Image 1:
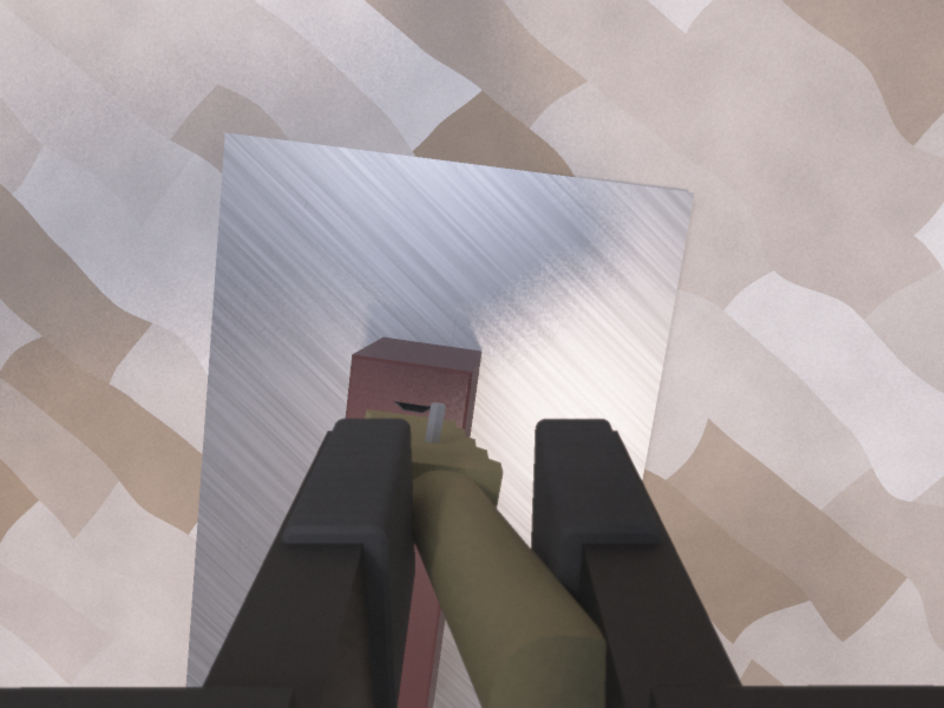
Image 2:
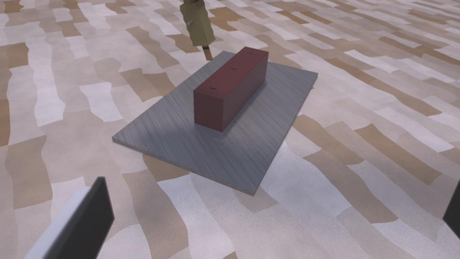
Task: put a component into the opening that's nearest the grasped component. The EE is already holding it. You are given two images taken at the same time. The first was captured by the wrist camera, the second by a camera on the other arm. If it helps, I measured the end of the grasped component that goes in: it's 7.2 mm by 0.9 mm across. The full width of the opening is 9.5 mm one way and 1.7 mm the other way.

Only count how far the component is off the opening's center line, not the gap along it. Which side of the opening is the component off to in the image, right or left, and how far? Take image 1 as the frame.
Right, 1.2 mm
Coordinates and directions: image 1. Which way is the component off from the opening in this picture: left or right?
right
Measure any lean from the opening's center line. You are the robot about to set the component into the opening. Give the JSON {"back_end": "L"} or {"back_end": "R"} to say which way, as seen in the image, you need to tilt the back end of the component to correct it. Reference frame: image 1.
{"back_end": "L"}
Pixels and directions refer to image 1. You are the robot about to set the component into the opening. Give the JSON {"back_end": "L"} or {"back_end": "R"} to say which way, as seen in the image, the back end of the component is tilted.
{"back_end": "R"}
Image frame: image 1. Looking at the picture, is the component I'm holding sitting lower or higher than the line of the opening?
higher
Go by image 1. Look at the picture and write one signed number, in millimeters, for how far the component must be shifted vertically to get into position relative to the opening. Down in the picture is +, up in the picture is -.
+2.5 mm
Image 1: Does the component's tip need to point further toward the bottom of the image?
No
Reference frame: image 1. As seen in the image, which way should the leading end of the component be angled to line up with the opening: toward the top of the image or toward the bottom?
top
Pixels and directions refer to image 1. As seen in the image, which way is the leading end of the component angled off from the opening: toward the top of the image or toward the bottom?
bottom
